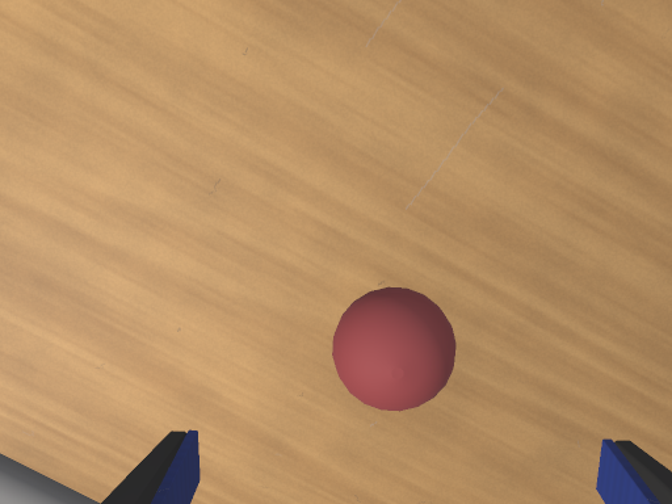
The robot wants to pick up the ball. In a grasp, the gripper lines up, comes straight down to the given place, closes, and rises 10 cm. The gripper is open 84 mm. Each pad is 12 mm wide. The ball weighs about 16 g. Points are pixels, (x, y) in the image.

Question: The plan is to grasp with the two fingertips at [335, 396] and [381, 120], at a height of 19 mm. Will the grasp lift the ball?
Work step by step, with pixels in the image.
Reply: Way in: clear.
The fingers overlap it by 16 mm from their tips.
They only catch its edge, so the first finger pushes it aside.
Answer: No
